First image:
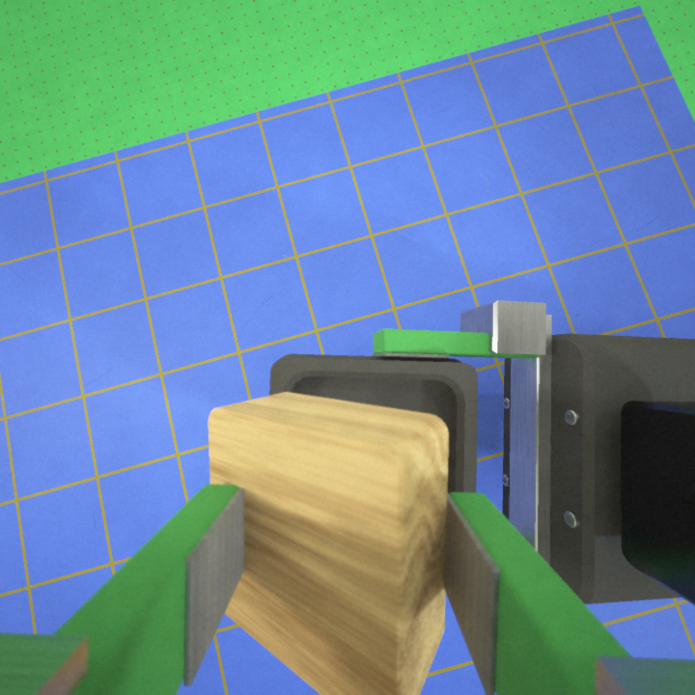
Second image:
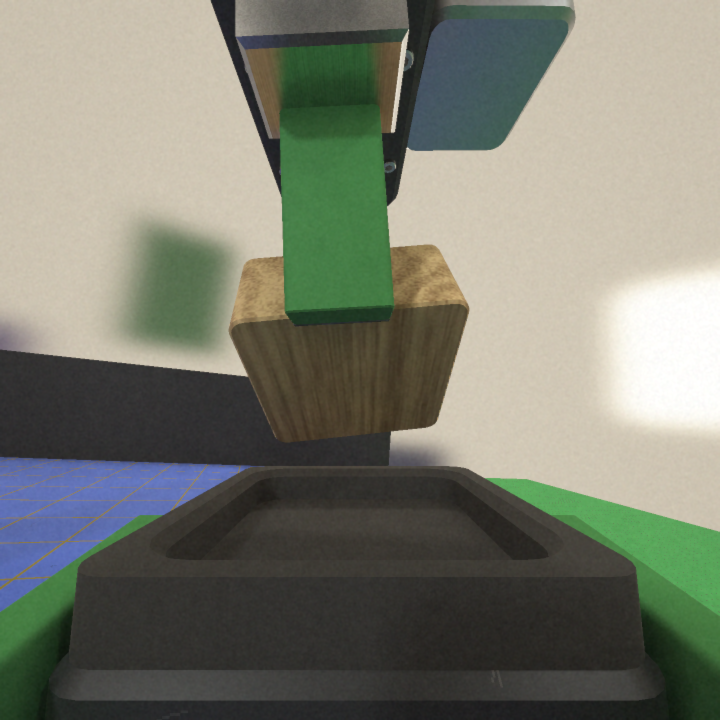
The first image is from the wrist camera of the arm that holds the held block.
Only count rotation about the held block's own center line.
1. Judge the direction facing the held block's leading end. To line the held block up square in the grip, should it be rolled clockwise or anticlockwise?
Anticlockwise
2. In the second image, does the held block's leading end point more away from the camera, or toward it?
Toward
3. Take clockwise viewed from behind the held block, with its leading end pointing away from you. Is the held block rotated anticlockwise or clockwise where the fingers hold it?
Anticlockwise
